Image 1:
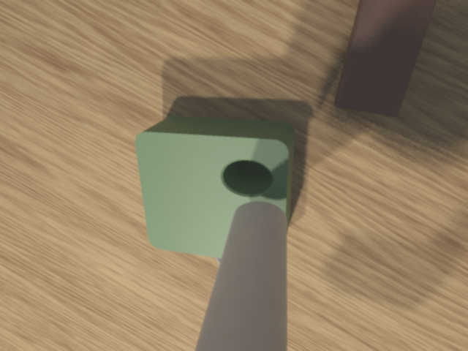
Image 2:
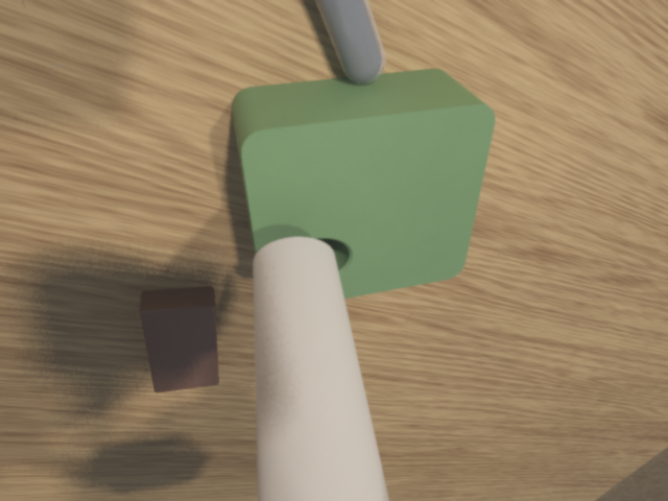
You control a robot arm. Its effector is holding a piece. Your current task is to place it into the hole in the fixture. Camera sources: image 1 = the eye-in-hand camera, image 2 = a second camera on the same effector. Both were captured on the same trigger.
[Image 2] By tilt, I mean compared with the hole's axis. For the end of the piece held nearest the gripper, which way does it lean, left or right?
left

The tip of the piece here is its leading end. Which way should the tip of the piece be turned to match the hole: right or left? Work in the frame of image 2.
Left

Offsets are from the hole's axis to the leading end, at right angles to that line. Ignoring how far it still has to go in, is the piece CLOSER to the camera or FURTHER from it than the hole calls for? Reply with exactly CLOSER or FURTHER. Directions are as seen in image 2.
CLOSER

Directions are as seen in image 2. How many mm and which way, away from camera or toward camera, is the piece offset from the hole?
14.2 mm toward the camera.

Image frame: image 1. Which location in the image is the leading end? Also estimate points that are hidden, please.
(259, 218)

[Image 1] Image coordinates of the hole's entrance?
(247, 178)

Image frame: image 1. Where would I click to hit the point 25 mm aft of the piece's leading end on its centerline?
(255, 253)

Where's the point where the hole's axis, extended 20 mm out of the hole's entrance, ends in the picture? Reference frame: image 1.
(236, 198)

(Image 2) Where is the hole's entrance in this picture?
(315, 262)

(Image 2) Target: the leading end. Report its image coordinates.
(294, 260)

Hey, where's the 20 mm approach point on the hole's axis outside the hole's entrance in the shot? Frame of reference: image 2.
(329, 304)

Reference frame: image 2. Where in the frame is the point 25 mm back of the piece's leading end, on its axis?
(302, 326)

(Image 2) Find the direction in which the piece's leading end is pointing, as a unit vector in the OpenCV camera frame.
[-0.14, -0.63, 0.76]

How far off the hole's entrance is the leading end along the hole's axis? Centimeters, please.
1.28 cm

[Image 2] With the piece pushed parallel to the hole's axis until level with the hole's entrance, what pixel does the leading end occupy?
(286, 234)

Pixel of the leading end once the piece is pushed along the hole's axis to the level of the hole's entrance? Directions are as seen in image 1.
(264, 204)

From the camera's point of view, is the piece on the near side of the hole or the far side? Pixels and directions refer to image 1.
The far side.

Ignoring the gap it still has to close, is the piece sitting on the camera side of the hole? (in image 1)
No
